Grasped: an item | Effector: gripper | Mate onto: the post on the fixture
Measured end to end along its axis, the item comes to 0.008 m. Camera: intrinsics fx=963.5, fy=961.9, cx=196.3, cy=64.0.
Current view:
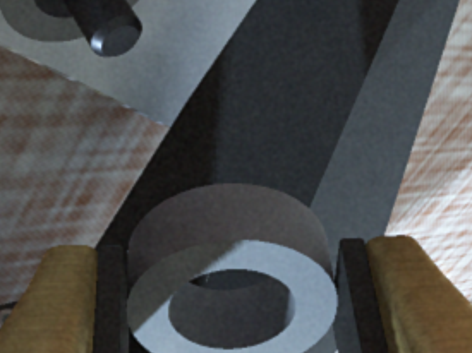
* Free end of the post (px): [120, 41]
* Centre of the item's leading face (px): [227, 251]
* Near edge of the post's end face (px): [113, 30]
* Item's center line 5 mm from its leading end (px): [230, 289]
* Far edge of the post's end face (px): [126, 52]
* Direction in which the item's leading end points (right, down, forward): [-0.03, -0.62, 0.78]
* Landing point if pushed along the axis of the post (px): [122, 78]

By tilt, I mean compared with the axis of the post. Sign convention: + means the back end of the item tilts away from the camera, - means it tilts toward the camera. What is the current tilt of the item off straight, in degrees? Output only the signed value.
-20

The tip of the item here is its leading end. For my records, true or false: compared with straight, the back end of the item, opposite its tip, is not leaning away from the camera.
True

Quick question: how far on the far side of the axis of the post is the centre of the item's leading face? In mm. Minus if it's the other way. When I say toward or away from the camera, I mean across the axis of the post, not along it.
6.4

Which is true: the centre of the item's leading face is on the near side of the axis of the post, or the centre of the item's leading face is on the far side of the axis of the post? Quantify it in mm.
Far side, 6.4 mm

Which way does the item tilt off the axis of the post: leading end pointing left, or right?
Right

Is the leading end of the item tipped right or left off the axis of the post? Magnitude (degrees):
Right, 20°
